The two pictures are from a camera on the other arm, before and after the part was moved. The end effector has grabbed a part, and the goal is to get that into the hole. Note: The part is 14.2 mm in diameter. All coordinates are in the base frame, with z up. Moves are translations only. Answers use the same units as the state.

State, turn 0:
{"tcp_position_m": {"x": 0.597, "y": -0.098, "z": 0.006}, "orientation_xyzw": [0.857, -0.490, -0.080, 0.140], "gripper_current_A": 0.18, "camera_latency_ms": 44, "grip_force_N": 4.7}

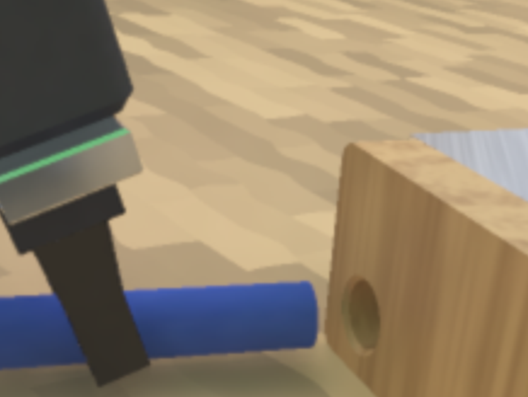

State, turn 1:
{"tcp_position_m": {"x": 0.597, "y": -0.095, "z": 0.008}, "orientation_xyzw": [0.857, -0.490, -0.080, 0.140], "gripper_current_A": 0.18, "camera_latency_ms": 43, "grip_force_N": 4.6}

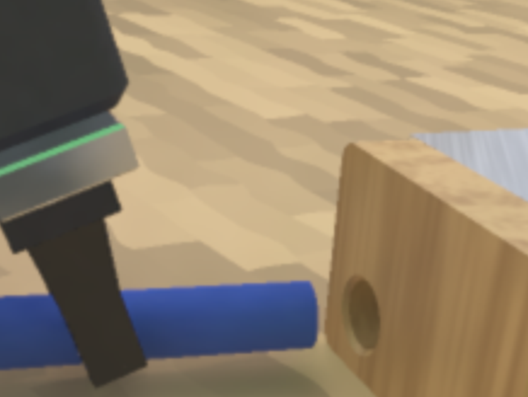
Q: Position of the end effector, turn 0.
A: {"x": 0.597, "y": -0.098, "z": 0.006}
